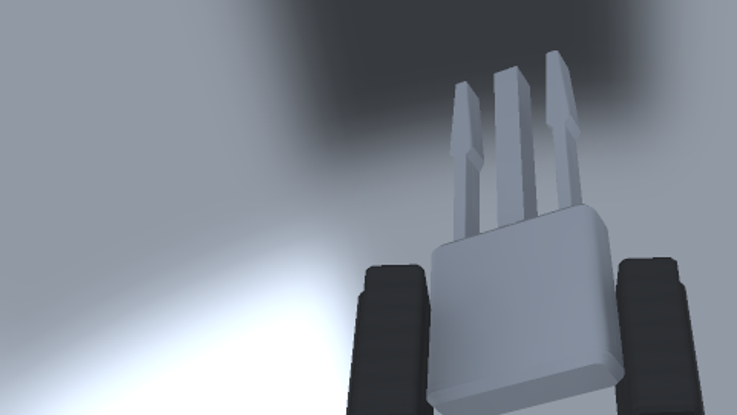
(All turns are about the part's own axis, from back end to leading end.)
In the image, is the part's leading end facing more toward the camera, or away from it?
Away
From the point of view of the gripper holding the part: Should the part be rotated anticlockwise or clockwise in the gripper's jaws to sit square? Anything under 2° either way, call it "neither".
Clockwise
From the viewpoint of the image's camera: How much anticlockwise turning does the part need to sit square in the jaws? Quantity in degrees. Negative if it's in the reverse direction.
-23
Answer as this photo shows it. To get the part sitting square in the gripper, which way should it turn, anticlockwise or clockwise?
Clockwise
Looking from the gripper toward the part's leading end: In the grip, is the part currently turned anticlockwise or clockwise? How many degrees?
23° anticlockwise
